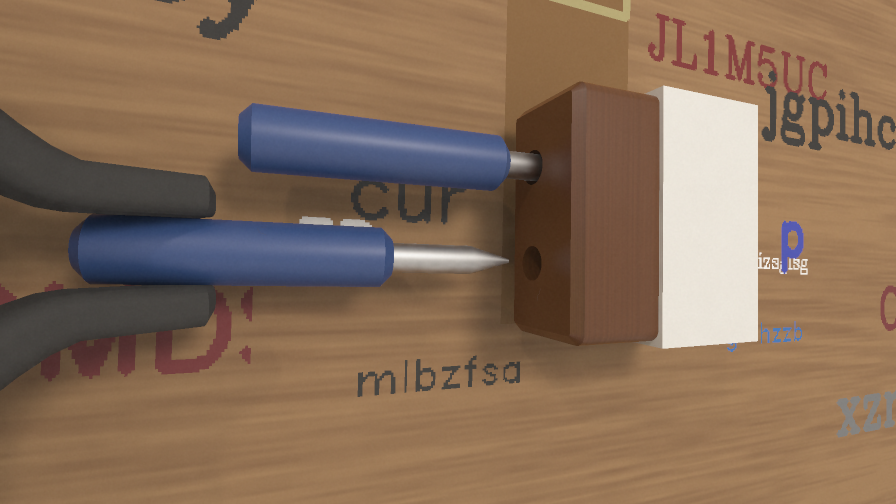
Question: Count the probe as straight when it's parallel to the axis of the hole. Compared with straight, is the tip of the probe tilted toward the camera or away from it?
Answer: The tip is tilted 4° toward the camera.

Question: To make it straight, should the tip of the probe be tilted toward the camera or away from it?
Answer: The tip should be tilted 4° away from the camera.

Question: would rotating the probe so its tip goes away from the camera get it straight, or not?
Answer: yes
